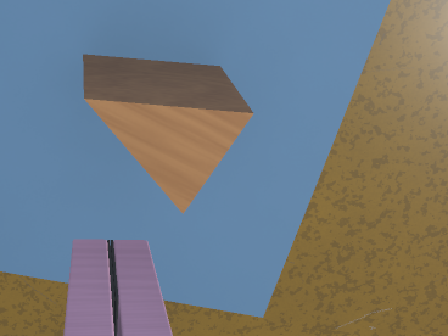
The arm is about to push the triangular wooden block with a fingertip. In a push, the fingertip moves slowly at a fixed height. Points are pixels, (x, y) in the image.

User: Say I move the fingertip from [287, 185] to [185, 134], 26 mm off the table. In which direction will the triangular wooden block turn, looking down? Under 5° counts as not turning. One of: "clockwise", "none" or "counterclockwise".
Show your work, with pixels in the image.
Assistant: In the image, it goes mostly left.
The center of mass is at [164, 115]. Projected to the push's height, it's at [167, 123].
The push's line passes through the center of mass.
Pushing left, through the center of mass, slides it with almost no turn.
Answer: none
